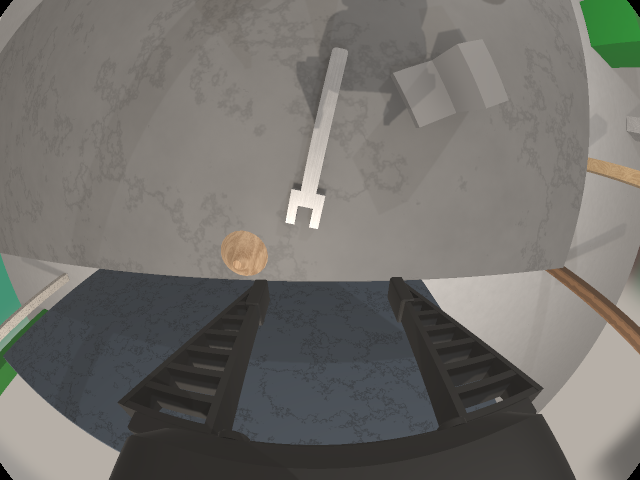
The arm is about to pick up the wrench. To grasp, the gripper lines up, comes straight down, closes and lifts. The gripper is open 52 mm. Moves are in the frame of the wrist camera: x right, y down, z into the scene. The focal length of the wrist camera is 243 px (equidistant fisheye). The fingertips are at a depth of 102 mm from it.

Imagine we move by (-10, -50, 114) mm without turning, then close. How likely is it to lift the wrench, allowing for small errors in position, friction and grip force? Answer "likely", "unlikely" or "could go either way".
unlikely

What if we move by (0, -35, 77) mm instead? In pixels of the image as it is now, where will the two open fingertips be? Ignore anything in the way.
(290, 222) and (360, 221)

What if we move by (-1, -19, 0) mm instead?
(266, 245) and (387, 244)

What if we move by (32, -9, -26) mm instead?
(351, 279) and (485, 271)

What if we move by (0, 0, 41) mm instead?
(283, 276) and (369, 274)
